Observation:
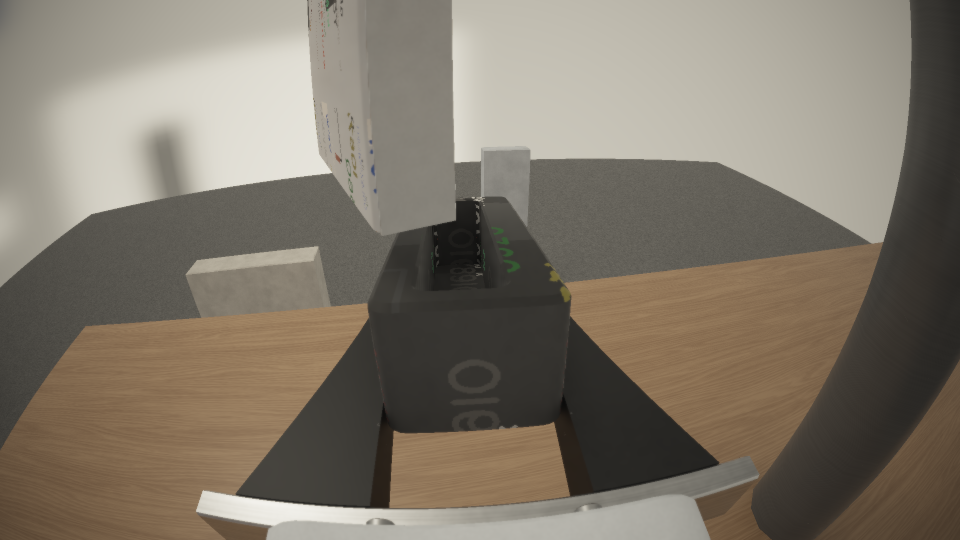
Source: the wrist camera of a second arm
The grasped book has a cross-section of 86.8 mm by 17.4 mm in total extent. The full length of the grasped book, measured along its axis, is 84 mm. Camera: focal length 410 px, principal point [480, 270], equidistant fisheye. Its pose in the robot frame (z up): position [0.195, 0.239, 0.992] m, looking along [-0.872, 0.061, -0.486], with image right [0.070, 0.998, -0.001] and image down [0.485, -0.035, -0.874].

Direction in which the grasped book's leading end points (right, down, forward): [0.00, 0.87, 0.49]

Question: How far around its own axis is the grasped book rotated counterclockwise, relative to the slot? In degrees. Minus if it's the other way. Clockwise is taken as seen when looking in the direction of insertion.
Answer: 24
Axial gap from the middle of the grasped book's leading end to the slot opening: 17.2 mm

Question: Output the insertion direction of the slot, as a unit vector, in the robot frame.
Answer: [0.14, 0.01, -0.99]
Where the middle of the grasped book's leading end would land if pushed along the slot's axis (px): [372, 233]
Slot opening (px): [457, 228]

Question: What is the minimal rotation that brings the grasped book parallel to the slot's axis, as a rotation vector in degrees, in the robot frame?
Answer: [1, -8, 0]
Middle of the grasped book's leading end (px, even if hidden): [366, 176]

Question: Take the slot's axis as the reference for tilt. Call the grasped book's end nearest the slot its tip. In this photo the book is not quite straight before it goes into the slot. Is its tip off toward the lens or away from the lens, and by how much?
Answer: Away from the lens, 8°

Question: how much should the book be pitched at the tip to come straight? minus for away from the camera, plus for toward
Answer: +8°
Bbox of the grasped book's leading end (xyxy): [320, 147, 457, 235]
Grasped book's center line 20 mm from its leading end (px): [360, 106]
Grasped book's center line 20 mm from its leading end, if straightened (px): [362, 106]
